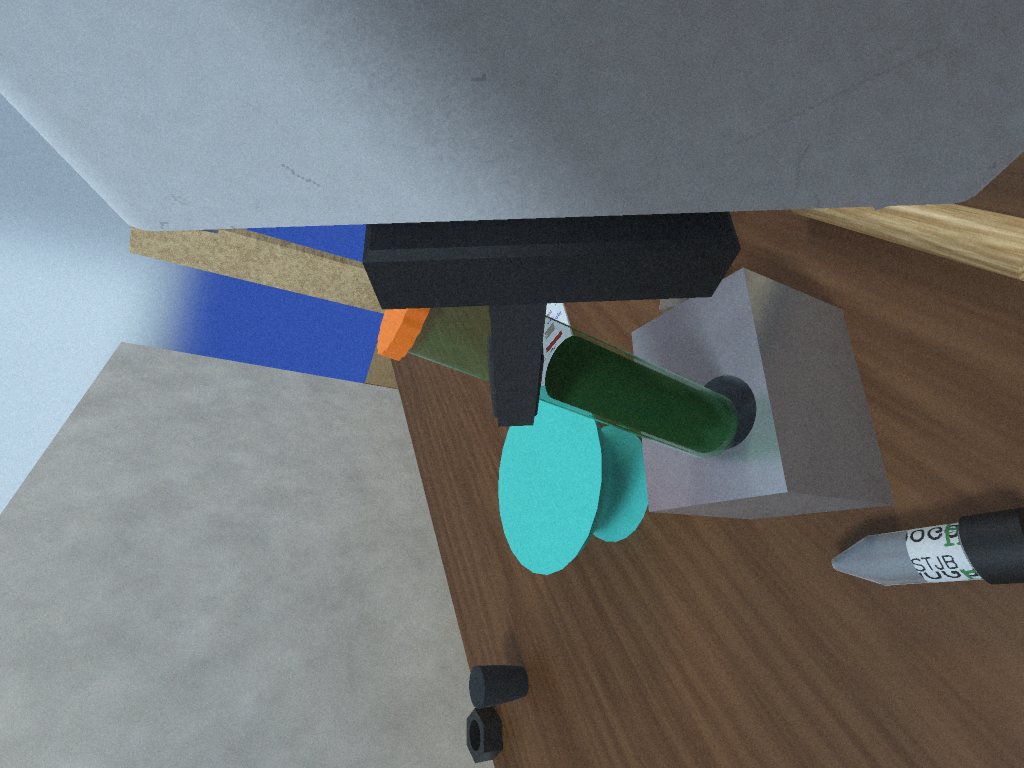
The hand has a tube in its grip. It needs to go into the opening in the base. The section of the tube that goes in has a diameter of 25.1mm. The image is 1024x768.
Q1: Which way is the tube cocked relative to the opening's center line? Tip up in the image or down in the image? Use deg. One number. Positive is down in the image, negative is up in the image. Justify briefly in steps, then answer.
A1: Tip at (710, 426)
50 mm back along its center line: (608, 385)
If it were straight, that would be at (606, 406)
The difference has a component of 21.1 px up in the image
At about 3.01 px/mm, that's 21.1 / 3.01 = 7.0 mm
Its tail end leans asin(7.0 / 50) = 8° that way, so its tip points down in the image
So: 8

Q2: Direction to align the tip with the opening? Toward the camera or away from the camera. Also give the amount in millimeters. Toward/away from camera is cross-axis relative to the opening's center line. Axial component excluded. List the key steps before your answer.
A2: Tip at (710, 426), opening at (722, 412)
Gap along the axis ≈ 3.2 mm
Pushed straight in, it lands at (716, 427)
Its miss has a component of 2.7 px away from the camera
Scale that way ≈ 2.2 px/mm
Offset = 2.7 / 2.2 = 1.2 mm
So: Toward, 1.2 mm

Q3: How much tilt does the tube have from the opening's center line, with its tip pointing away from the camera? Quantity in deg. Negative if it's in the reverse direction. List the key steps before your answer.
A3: If it were straight, the tube would be seen about 41° from end-on
It's seen about 43° from end-on
Its tail end leans 43 - 41 = 2° away from the camera, so its tip points toward the camera
So: -2

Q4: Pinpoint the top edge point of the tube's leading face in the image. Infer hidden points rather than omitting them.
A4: (719, 398)

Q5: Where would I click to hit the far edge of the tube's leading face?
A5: (688, 421)

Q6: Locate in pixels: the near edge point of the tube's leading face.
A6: (735, 431)

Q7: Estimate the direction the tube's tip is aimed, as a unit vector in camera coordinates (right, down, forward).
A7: [0.85, 0.31, 0.43]

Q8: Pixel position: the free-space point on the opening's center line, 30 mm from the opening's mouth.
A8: (664, 399)

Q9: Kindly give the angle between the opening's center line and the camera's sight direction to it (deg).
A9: 40°

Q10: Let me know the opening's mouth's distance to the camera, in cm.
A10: 20.4 cm
